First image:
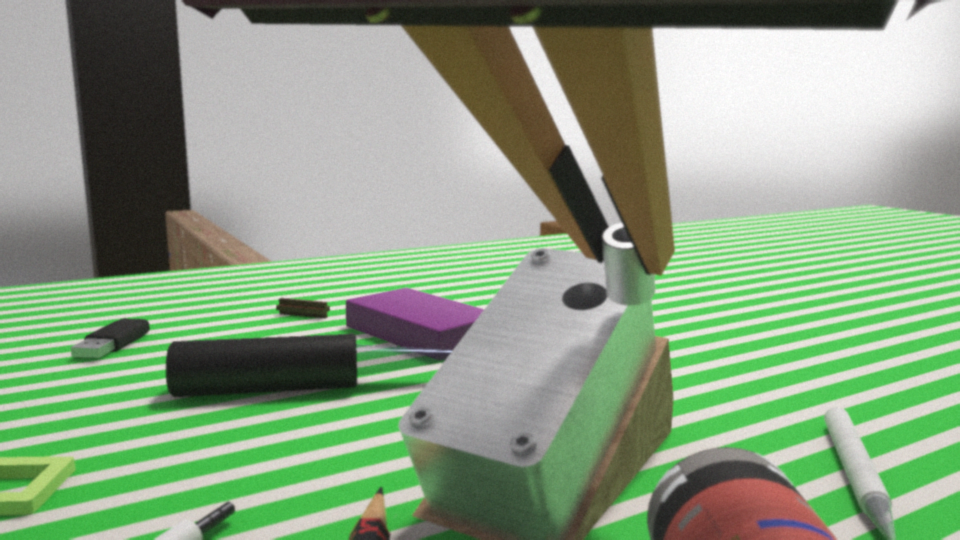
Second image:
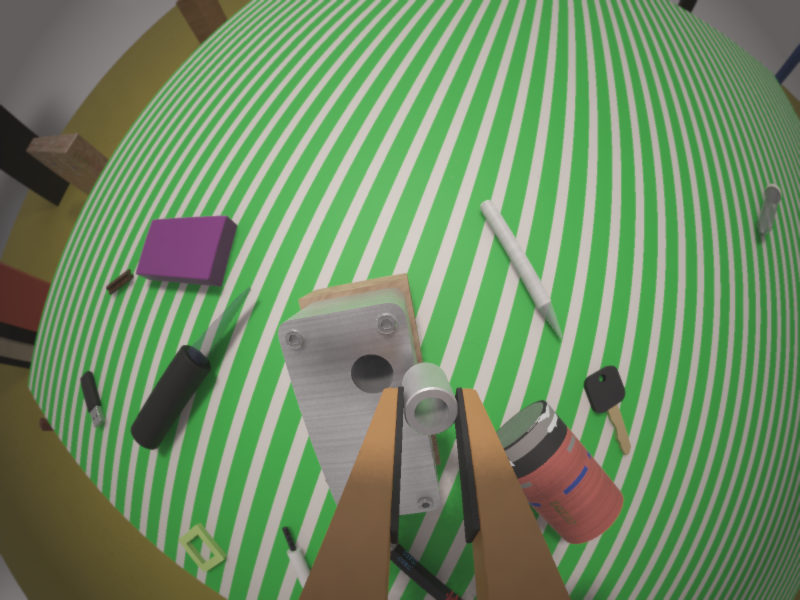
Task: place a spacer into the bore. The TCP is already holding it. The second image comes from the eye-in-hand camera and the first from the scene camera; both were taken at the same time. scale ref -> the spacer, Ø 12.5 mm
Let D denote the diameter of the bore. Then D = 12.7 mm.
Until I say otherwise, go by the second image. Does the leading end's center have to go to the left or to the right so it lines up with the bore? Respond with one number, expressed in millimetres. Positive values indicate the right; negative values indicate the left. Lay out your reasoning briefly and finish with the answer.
Leading end at (424,383), bore at (372,374)
Gap along the axis ≈ 6.2 mm
Pushed straight in, it lands at (423,374)
Its miss has a component of 51.5 px to the right
Scale that way ≈ 3.42 px/mm
Offset = 51.5 / 3.42 = 15.1 mm
So: -15.1
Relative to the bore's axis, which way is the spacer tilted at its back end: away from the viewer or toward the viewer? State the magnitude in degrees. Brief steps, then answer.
If it were straight, the spacer would be seen about 25° from end-on
It's seen about 23° from end-on
Its back end leans 25 - 23 = 2° toward the viewer, so its leading end points away from the viewer
So: 2° toward
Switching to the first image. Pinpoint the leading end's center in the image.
(630,291)
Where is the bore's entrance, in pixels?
(584,296)
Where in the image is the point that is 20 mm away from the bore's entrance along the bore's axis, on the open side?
(575,235)
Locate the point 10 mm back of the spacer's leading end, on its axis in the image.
(628,259)
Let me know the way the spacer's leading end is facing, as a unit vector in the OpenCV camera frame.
[0.16, 0.82, 0.54]
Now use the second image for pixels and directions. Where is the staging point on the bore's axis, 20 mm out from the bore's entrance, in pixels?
(364,407)
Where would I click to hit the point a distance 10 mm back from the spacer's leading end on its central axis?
(428,399)
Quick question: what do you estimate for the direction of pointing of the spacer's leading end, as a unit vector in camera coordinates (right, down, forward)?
[-0.03, -0.12, 0.99]
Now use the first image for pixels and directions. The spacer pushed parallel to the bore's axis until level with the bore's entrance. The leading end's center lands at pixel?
(632,310)
